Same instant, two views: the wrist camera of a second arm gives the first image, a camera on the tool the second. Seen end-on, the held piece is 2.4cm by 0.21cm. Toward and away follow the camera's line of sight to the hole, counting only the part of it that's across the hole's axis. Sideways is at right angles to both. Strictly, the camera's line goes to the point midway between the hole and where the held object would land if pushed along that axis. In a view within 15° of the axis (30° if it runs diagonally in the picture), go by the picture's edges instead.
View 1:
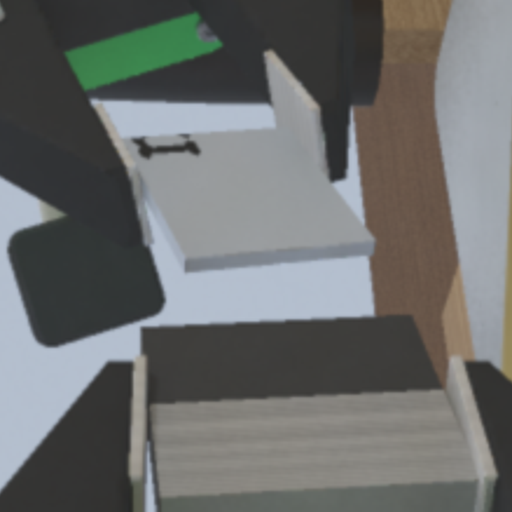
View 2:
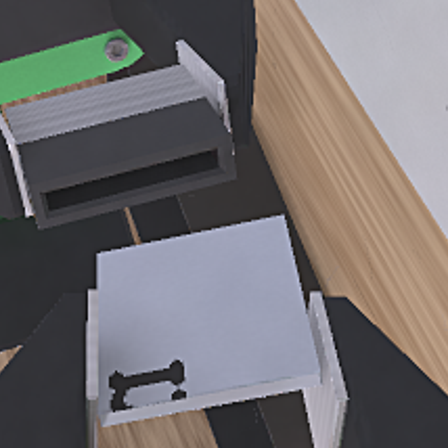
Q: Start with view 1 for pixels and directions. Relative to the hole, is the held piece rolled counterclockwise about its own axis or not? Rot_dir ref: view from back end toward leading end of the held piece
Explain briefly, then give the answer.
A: Across its leading end, its midline runs from (185, 266) to (375, 248)
Matched to the hole, that would run from (185, 271) to (375, 243)
So it's rolled about 3° counterclockwise
So: yes

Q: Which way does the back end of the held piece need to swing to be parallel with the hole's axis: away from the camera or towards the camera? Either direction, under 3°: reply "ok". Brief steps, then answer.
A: Leading end at (282, 257)
30 mm back along its center line: (208, 145)
If it were straight, that would be at (249, 146)
The difference has a component of 14.8 px towards the camera
At about 6.64 px/mm, that's 14.8 / 6.64 = 2.2 mm
Its back end leans asin(2.2 / 30) = 4° that way, so its leading end points away from the camera
So: away

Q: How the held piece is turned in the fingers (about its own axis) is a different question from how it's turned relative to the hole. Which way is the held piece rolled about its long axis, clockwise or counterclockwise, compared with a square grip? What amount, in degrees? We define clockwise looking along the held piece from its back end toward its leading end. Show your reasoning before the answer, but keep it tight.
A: Across its leading end, its midline runs from (185, 266) to (375, 248)
Square in the fingers, that would run from (186, 288) to (375, 227)
So it's rolled about 15° counterclockwise
So: counterclockwise, 15°

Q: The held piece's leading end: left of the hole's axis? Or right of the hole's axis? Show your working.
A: Leading end at (282, 257), hole at (275, 348)
Gap along the axis ≈ 19.0 mm
Pushed straight in, it lands at (308, 346)
Its miss has a component of 32.0 px right
Scale that way ≈ 9.32 px/mm
Offset = 32.0 / 9.32 = 3.4 mm
So: right
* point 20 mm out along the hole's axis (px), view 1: (251, 255)
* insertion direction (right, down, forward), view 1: [0.08, 0.56, -0.82]
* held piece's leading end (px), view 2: (191, 240)
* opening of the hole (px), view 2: (134, 182)
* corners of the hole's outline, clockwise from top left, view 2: (45, 194), (218, 150), (221, 169), (50, 213)
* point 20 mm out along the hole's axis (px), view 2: (166, 250)
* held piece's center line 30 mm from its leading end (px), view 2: (207, 388)
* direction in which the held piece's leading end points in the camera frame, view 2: [0.00, -0.57, 0.82]
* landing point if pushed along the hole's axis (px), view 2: (158, 176)
